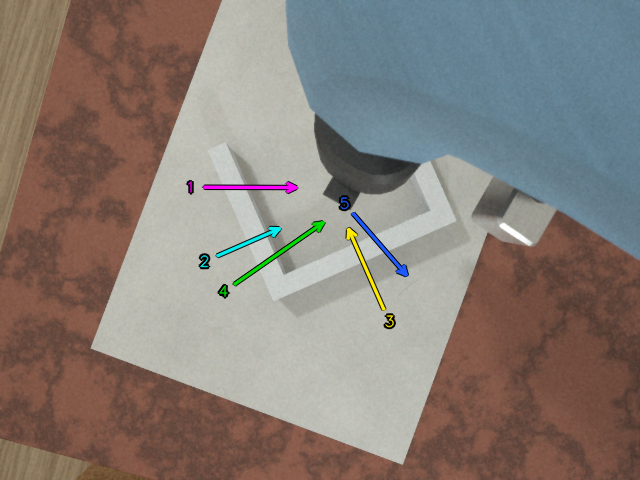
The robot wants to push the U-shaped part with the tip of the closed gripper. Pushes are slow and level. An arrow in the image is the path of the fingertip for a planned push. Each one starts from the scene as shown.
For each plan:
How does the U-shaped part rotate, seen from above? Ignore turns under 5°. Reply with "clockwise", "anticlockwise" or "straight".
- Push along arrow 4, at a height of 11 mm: straight
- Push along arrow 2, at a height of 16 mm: straight
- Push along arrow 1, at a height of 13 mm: clockwise
